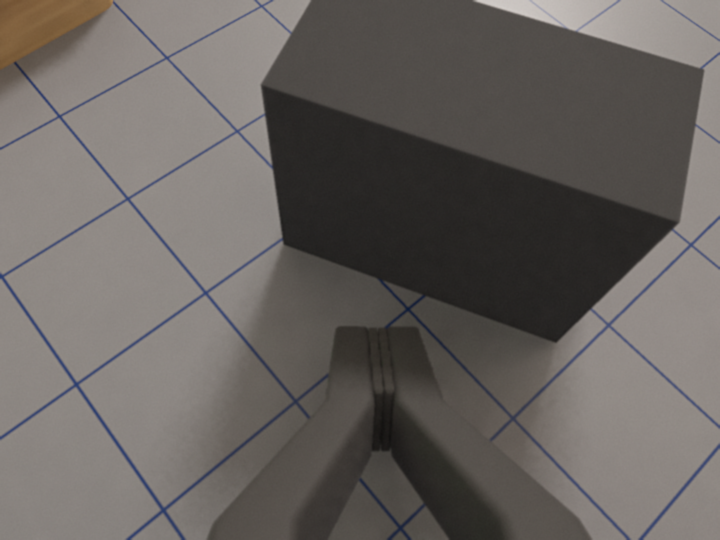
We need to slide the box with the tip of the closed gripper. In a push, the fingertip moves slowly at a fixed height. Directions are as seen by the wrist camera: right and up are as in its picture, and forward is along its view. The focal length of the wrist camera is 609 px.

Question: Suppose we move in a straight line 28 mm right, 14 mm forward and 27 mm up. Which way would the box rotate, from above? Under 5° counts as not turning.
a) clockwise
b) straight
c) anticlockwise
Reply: c
